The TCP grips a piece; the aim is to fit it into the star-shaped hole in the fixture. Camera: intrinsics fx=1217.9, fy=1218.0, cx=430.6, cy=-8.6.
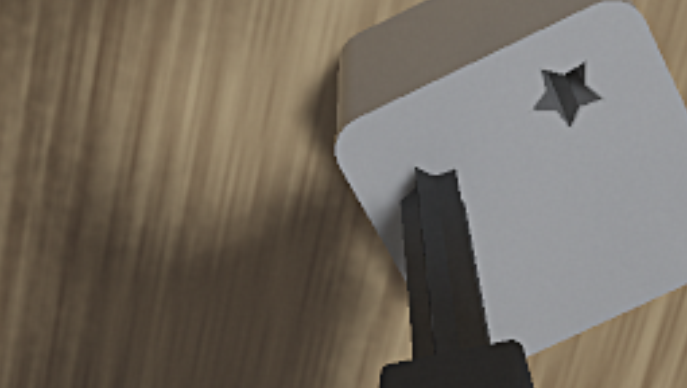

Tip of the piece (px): (433,191)
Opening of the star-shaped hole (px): (566,94)
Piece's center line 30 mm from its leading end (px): (447,294)
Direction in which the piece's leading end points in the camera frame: [-0.06, -0.31, 0.95]
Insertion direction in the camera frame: [-0.06, -0.30, 0.95]
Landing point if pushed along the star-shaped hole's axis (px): (433,191)
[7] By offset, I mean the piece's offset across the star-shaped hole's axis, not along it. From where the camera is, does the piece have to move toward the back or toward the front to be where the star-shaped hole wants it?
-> front
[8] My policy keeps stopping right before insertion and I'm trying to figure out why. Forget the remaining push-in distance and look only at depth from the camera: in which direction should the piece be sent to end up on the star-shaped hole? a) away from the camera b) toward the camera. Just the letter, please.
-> b
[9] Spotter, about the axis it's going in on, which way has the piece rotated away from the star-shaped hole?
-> Clockwise
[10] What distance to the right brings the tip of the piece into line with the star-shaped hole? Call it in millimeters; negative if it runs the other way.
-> 24.2
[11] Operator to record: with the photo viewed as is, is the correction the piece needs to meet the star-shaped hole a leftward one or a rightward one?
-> Rightward
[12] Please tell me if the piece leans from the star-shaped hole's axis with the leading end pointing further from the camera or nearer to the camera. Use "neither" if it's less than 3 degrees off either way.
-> neither
